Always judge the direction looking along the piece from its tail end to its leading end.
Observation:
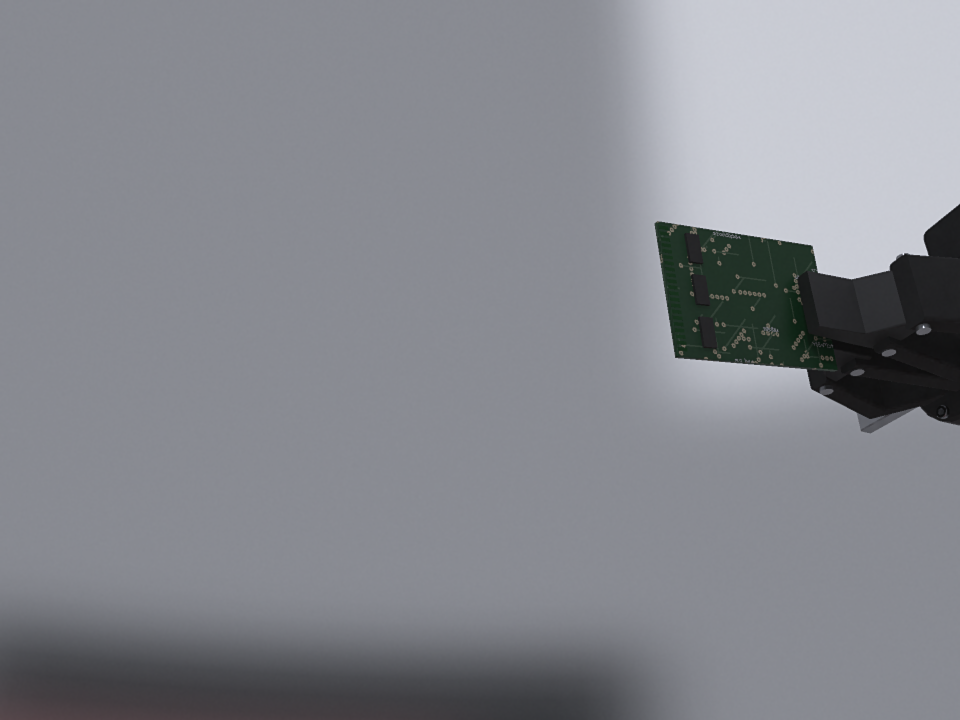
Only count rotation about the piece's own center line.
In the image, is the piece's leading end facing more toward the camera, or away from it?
Toward

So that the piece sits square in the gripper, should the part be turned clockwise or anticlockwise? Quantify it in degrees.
Clockwise, 9°
